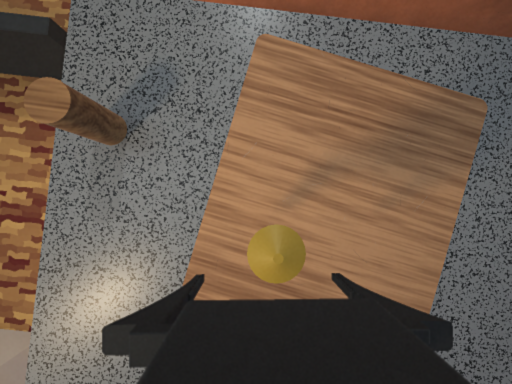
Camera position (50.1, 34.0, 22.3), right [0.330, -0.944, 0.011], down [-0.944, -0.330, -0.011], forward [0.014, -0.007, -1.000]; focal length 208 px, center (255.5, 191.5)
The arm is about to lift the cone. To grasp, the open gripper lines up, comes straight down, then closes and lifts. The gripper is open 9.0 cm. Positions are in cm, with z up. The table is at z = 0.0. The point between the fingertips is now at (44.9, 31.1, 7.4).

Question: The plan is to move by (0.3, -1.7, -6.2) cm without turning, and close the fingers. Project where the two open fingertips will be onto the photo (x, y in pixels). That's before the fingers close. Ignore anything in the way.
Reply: (236, 255) and (325, 254)

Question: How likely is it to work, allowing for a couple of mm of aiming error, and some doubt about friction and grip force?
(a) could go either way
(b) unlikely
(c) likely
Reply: b
